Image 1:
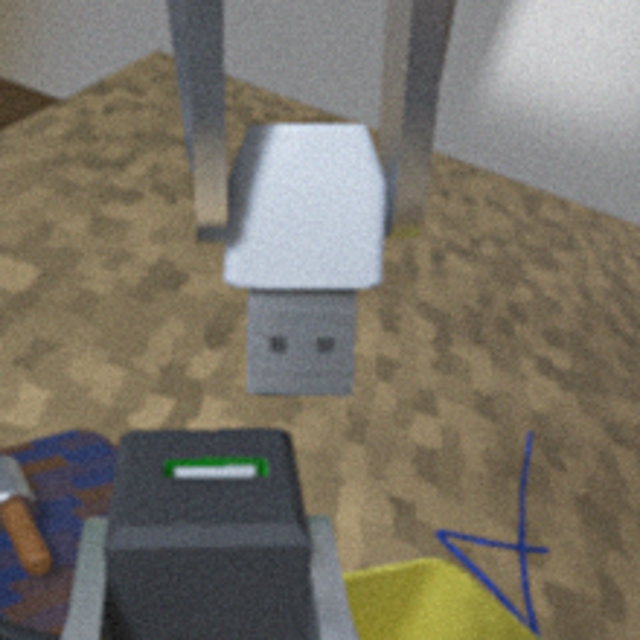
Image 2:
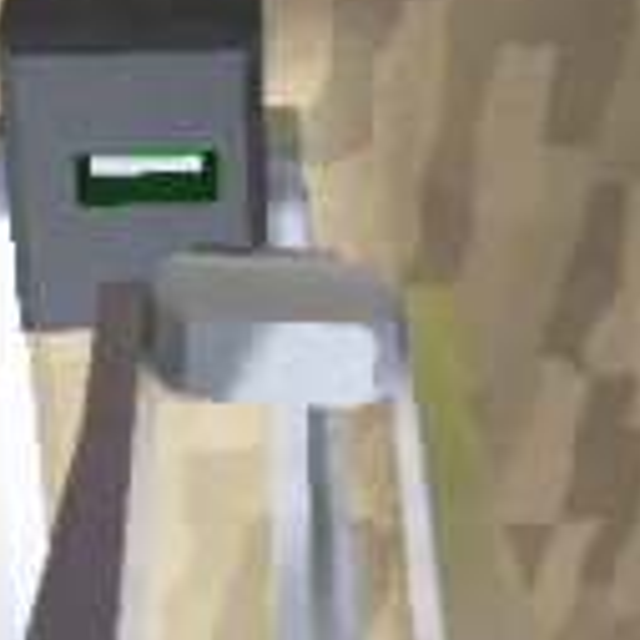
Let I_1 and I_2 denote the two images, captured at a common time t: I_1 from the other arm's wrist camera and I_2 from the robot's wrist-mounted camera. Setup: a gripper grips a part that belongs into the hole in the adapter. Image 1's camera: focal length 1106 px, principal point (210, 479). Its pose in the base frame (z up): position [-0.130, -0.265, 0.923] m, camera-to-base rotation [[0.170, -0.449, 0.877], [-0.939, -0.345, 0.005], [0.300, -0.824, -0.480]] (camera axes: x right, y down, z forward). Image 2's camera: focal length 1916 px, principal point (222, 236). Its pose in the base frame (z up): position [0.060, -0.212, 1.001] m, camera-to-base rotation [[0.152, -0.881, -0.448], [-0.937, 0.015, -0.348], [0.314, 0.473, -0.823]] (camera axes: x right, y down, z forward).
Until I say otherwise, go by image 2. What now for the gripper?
Tilt the part's rear end 16° away from the camera, pivoting on its tip. Turn it 4° counterclockwise, as seen from its rear end. Shift the part 9.9 mm left and 3.1 mm towards the camera. Then guide it straight in.
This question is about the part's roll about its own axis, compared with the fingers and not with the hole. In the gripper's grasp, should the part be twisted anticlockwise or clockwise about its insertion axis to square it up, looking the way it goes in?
Anticlockwise
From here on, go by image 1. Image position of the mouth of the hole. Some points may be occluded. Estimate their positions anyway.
(215, 467)
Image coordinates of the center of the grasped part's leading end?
(299, 393)
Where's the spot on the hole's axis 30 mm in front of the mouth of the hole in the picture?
(211, 222)
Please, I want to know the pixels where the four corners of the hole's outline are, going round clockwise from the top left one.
(164, 459), (265, 457), (267, 476), (163, 477)
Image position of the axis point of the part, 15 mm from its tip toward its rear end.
(303, 259)
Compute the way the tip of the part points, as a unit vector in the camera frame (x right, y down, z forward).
[-0.01, 0.98, 0.19]
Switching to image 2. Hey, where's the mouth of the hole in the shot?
(147, 178)
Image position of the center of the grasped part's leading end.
(262, 273)
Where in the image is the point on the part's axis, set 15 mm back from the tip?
(270, 315)
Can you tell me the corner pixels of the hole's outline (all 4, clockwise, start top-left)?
(73, 154), (218, 150), (220, 202), (76, 206)
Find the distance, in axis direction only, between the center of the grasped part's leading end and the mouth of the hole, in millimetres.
11.1 mm
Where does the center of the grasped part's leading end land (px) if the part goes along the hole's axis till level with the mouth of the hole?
(260, 213)
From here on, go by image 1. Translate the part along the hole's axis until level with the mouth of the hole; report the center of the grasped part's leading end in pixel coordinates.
(297, 479)
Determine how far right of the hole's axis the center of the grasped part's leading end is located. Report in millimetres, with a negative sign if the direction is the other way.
9.9
